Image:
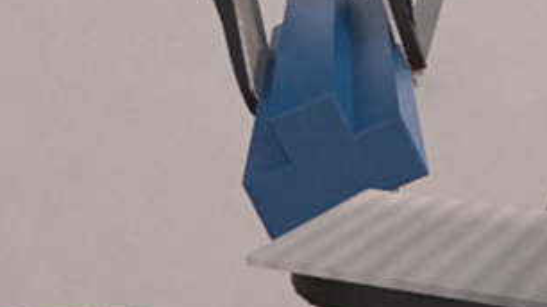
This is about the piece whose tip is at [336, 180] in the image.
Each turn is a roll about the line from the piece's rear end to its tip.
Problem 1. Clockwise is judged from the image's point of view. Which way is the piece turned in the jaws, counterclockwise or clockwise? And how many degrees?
Counterclockwise, 6°
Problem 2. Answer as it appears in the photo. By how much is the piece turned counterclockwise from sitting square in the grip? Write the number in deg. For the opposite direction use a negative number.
6
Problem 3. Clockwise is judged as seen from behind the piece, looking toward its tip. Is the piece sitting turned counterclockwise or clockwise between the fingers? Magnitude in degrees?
Clockwise, 6°
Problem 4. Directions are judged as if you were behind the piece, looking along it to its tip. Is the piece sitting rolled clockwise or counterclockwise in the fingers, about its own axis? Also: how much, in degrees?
Clockwise, 6°
